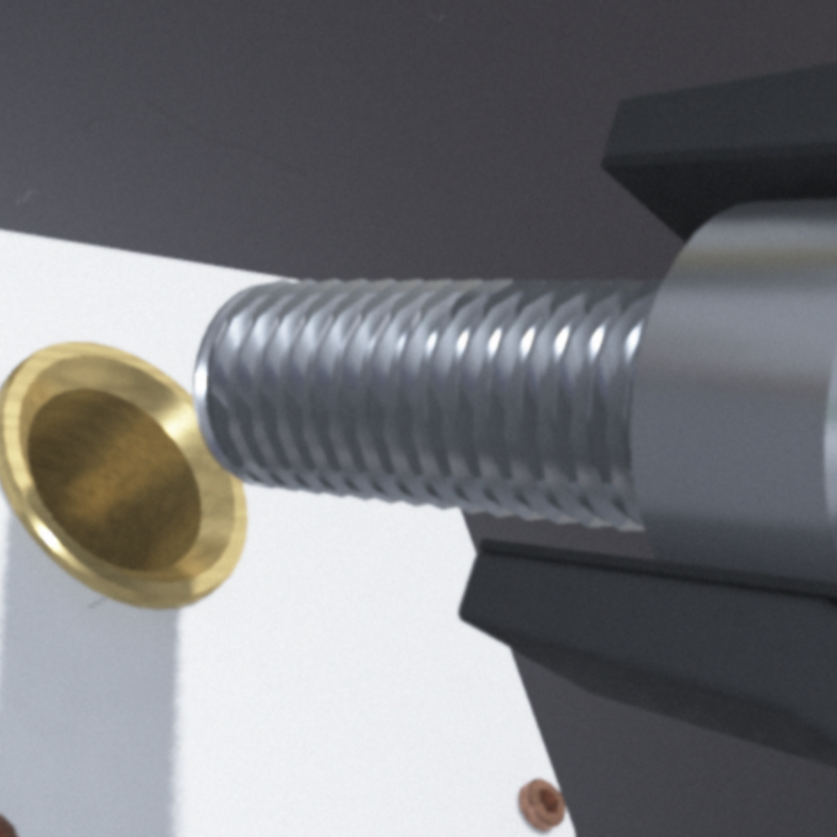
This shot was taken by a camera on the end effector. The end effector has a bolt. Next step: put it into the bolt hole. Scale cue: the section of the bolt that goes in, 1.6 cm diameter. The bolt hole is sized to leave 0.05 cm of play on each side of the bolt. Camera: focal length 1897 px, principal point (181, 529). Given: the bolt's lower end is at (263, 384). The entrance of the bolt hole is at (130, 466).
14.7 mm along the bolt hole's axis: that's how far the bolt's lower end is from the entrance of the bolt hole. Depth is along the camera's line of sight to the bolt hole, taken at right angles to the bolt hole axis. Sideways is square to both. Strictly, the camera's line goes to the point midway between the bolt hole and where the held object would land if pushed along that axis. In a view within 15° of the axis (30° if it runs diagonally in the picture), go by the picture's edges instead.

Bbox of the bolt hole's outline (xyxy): [40, 376, 215, 559]
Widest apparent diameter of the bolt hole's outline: 210 px
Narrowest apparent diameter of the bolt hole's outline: 142 px
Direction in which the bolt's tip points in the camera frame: [-0.67, -0.10, 0.74]
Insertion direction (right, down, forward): [-0.57, 0.46, 0.68]
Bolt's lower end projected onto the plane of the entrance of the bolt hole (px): (155, 477)

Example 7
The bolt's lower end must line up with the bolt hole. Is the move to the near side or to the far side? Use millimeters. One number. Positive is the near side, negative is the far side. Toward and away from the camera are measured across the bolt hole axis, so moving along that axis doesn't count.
1.4

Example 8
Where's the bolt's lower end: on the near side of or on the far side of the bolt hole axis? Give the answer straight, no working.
Far side

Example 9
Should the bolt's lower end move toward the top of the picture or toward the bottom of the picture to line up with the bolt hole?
Up

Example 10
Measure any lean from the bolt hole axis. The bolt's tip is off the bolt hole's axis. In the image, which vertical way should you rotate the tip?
Down

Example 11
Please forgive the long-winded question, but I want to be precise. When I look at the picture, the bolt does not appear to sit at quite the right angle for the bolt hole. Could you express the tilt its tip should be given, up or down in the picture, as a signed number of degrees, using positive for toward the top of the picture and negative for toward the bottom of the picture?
-29°
